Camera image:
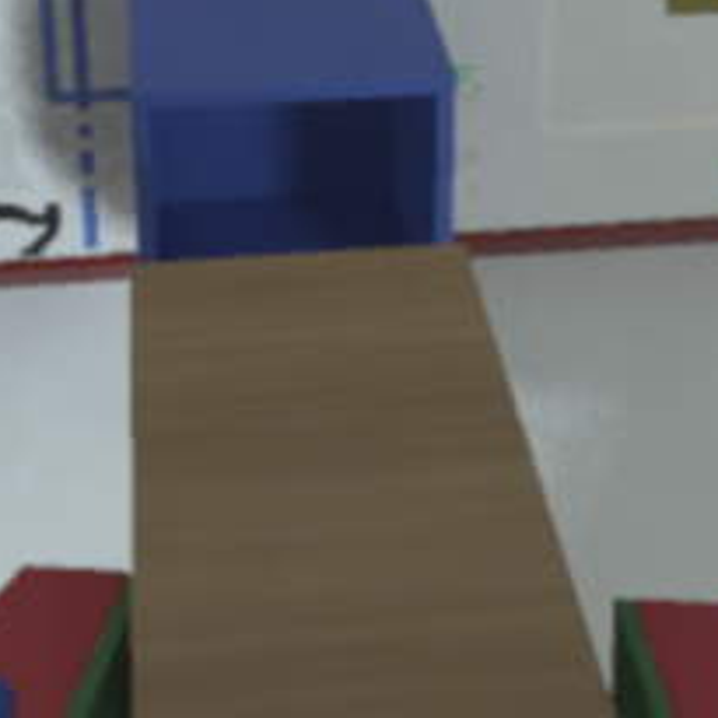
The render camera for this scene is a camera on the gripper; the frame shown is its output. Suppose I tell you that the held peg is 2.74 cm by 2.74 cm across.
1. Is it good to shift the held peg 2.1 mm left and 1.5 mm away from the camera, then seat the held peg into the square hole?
Not yet. That move goes the wrong way. Shift the held peg 2.1 mm right and 1.5 mm away from the camera. Then guide it straight in.
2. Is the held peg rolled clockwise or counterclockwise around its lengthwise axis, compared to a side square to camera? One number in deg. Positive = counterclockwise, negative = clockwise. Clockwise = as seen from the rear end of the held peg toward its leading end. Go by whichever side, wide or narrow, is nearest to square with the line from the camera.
-6
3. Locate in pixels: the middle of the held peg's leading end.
[300, 395]
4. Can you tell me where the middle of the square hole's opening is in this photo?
[296, 227]
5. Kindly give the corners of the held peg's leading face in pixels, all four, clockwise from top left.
[129, 264], [464, 243], [458, 516], [142, 541]
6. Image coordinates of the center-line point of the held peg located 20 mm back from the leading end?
[324, 558]
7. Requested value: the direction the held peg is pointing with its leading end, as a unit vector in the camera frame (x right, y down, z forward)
[-0.11, -0.35, 0.93]
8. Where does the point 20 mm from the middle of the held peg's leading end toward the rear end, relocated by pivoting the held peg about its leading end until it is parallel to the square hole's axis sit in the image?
[324, 559]
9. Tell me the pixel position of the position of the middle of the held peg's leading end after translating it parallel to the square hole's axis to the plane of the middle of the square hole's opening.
[273, 217]
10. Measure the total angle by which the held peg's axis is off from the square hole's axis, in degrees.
0
